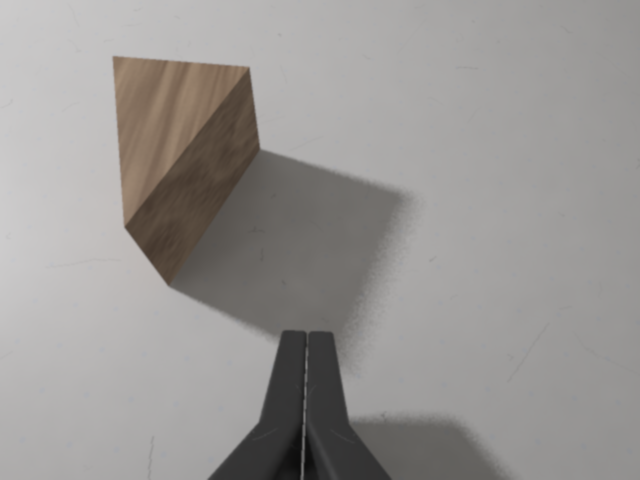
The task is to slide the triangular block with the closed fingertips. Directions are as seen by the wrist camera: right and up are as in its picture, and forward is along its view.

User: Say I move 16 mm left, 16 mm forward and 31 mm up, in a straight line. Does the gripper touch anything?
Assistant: No

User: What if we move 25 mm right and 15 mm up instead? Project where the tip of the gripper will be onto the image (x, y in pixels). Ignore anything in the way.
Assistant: (409, 299)

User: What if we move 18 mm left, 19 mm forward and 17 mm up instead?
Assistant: (246, 284)
